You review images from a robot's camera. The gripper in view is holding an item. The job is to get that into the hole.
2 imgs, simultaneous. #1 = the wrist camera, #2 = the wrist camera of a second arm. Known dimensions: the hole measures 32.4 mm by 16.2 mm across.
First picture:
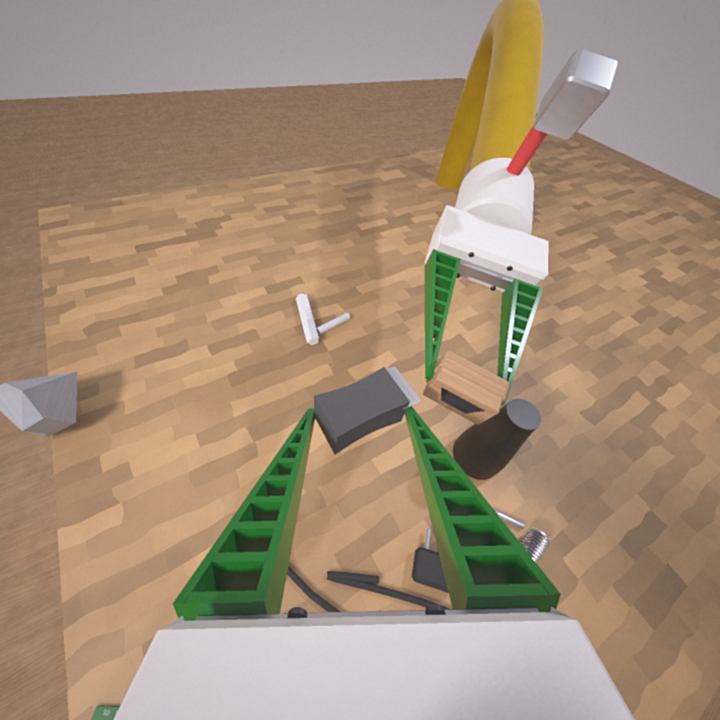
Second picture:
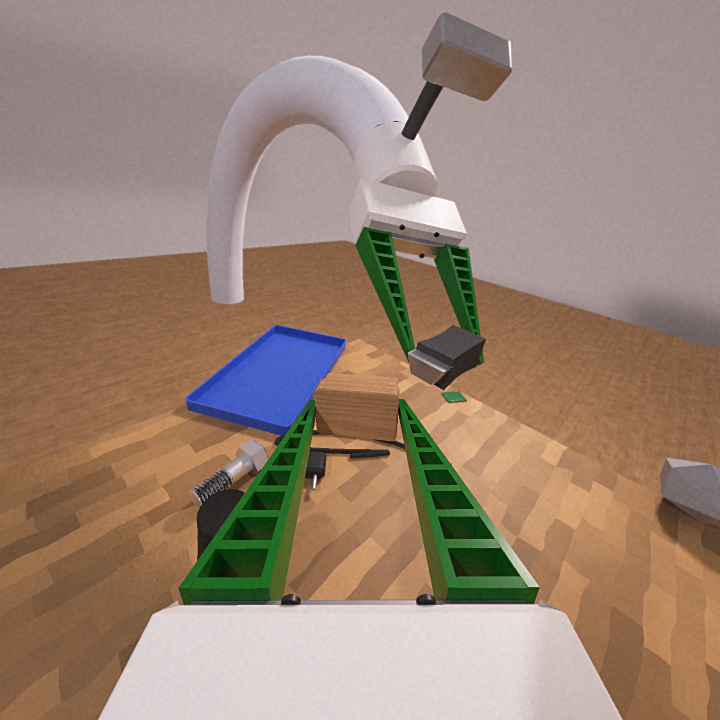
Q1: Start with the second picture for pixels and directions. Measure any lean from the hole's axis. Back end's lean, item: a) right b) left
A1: a

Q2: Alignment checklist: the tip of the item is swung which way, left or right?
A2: left

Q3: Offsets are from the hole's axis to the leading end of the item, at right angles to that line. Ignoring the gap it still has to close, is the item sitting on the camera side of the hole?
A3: Yes

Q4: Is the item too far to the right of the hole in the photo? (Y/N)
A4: Y

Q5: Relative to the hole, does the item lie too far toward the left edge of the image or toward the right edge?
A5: It lies too far toward the right edge.

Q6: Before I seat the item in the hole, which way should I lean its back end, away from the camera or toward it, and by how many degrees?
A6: Away from the camera, by 7 degrees.

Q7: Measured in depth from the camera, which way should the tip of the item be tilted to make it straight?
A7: Toward the camera
